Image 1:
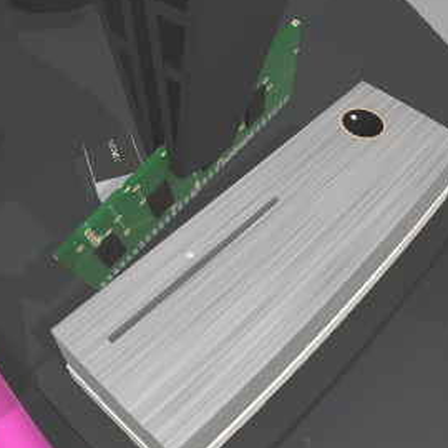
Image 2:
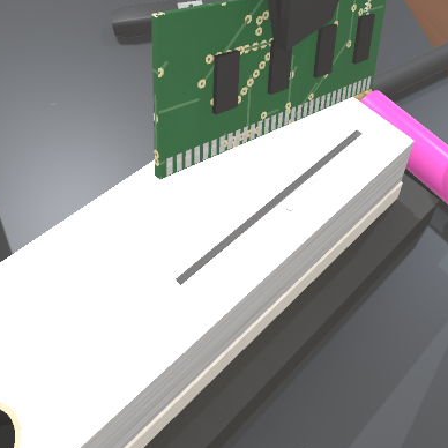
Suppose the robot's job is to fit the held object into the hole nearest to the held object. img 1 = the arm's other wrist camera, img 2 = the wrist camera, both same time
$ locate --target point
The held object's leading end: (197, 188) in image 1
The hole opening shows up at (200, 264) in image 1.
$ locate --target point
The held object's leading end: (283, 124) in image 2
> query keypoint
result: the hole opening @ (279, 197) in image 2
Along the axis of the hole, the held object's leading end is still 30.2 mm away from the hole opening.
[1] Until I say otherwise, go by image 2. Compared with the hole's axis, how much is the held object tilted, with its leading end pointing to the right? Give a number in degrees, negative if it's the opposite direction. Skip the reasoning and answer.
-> -2

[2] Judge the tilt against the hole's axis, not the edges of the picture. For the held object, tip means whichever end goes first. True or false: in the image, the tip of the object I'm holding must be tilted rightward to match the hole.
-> True

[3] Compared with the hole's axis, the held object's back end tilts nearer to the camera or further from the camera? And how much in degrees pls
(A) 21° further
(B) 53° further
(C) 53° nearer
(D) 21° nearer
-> A

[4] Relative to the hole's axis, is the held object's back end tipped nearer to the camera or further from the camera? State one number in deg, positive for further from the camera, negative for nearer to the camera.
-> 21
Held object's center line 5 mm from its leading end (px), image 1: (195, 180)
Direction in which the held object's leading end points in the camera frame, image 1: [0.09, 0.32, 0.94]
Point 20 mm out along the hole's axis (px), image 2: (281, 151)
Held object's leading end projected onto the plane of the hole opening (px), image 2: (279, 198)
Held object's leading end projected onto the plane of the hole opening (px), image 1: (200, 263)
